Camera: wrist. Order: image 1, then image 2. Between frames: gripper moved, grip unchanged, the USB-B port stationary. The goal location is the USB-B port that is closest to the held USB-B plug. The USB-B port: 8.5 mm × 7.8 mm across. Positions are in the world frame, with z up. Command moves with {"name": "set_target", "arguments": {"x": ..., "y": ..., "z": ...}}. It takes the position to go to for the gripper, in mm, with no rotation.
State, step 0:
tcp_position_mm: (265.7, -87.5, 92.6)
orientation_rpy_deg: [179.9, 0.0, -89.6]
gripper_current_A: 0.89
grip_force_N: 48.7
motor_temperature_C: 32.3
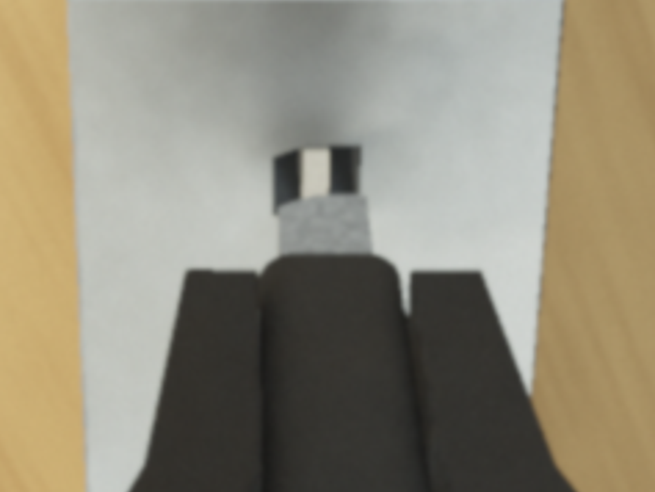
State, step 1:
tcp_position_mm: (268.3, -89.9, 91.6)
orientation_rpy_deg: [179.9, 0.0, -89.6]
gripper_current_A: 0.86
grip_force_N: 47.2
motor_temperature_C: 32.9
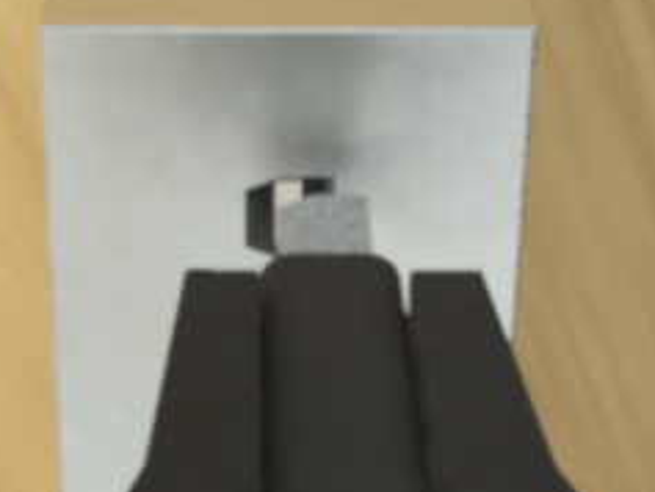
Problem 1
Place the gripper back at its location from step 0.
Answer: {"name": "set_target", "arguments": {"x": 265.7, "y": -87.5, "z": 92.6}}
